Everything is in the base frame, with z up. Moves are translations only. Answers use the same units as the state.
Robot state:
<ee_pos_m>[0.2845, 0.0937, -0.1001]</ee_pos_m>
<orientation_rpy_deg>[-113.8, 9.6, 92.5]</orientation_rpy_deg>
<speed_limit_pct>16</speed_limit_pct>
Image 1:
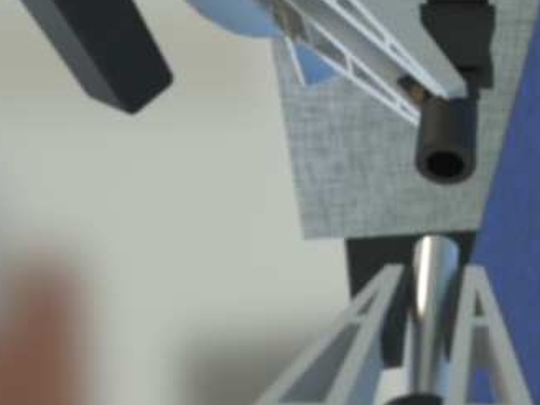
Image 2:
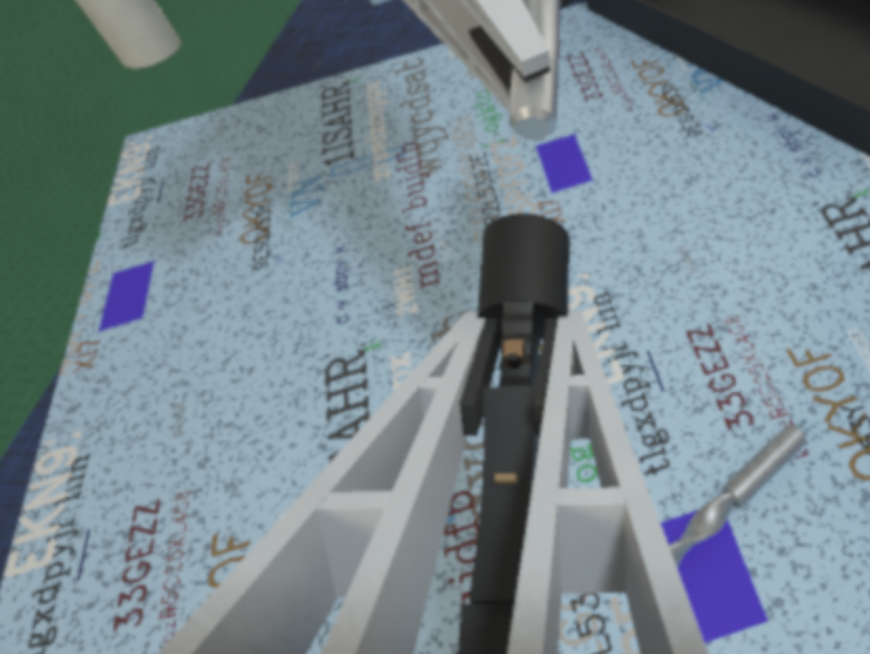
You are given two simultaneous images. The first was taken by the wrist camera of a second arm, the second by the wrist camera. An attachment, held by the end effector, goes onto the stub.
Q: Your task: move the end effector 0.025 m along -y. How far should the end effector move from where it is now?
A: [0.0000, -0.0250, 0.0000]
